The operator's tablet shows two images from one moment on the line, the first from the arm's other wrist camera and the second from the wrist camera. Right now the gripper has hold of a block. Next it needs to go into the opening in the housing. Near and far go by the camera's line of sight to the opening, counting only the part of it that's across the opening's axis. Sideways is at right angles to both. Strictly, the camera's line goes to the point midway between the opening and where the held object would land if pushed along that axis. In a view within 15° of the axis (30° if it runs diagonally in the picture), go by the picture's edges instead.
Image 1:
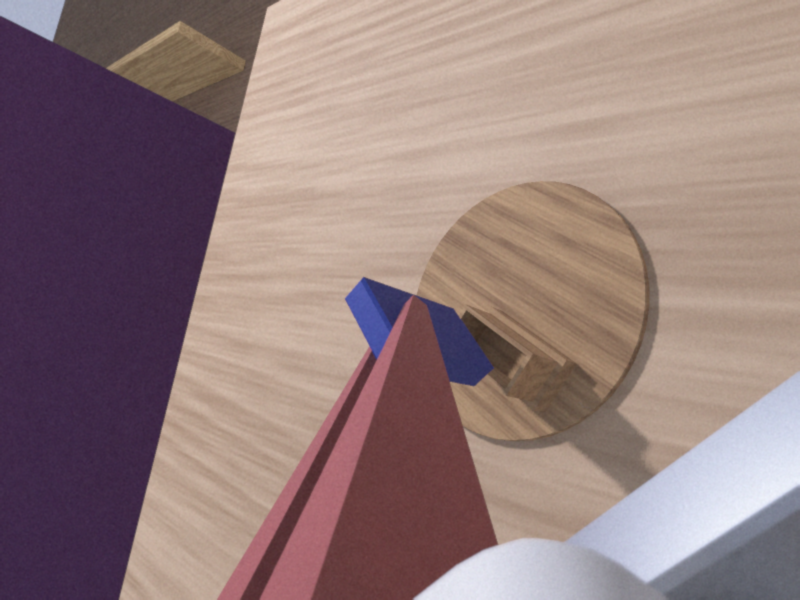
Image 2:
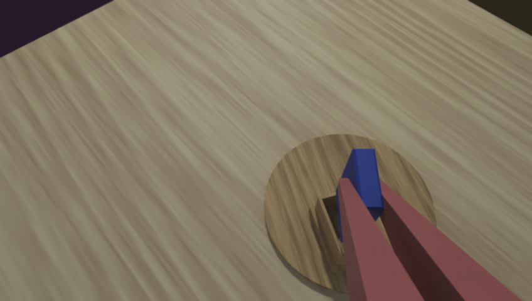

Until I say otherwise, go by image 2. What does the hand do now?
Roll the block 16° anticlockwise, as seen from its rear end. Move the block 1.6 mm away from the viewer. Then slide it straight in.
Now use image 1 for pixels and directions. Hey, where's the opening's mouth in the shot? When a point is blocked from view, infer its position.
(484, 347)
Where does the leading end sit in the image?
(465, 346)
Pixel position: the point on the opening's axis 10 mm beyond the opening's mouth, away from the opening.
(465, 341)
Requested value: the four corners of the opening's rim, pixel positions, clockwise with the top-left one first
(466, 309), (526, 355), (505, 389), (447, 340)
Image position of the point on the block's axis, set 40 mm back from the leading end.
(370, 320)
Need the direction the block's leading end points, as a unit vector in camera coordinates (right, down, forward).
[0.65, 0.22, 0.72]
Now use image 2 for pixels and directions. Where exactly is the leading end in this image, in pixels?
(346, 216)
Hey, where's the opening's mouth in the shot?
(344, 221)
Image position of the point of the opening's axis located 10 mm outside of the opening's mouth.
(347, 213)
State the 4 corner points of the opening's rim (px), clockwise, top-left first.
(321, 198), (344, 192), (367, 245), (343, 253)
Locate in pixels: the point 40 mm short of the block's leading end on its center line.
(368, 177)
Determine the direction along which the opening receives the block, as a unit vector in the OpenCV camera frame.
[0.01, 0.51, 0.86]
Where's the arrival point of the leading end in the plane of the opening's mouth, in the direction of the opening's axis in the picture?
(342, 224)
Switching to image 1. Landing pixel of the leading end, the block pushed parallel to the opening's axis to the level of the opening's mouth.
(485, 352)
